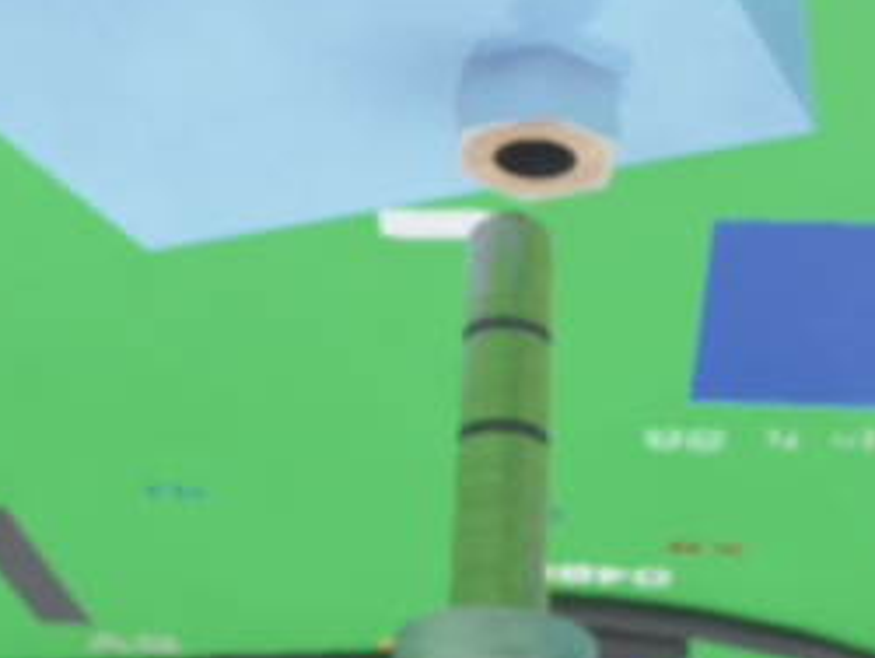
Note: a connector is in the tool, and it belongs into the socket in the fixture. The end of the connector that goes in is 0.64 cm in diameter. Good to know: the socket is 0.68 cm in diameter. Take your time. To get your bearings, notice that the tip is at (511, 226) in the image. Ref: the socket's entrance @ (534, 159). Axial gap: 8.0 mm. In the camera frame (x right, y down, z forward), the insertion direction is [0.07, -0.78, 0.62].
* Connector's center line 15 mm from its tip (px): (504, 417)
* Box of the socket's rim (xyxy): [491, 137, 577, 179]
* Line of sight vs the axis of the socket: 60.7°
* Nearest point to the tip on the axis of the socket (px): (532, 252)
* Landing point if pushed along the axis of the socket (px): (513, 132)
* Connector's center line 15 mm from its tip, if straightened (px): (505, 423)
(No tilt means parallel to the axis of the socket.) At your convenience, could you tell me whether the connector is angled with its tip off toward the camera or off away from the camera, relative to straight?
Away
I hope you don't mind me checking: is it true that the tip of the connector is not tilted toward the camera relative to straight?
Yes
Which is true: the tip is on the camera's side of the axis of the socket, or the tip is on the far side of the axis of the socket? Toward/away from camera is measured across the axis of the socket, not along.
Camera's side
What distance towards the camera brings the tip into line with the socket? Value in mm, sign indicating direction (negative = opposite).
-4.0
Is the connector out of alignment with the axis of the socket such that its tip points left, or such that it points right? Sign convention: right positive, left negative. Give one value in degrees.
0.3
